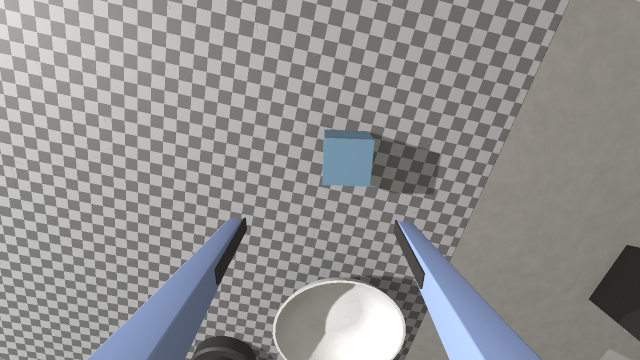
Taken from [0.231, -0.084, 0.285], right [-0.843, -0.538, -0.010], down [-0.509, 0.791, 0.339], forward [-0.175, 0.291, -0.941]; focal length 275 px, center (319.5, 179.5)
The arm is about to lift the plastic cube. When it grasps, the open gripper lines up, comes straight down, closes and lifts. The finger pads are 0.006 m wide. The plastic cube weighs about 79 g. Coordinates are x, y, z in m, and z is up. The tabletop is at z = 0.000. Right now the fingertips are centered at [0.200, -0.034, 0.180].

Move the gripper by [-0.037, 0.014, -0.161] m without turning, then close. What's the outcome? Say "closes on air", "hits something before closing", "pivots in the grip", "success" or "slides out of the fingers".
success
